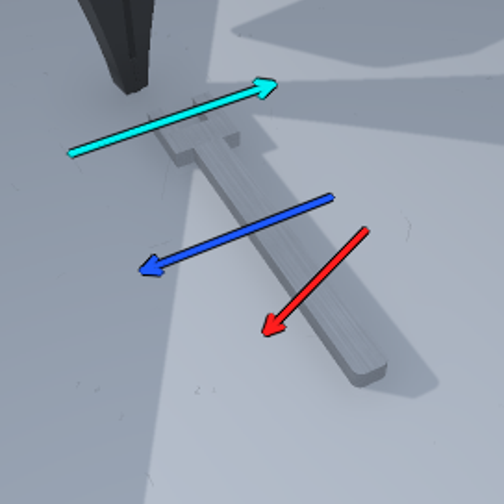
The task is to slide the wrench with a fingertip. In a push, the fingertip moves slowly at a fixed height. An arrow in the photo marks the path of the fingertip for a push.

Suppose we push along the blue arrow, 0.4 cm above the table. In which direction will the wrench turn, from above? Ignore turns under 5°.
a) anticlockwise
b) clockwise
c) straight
b
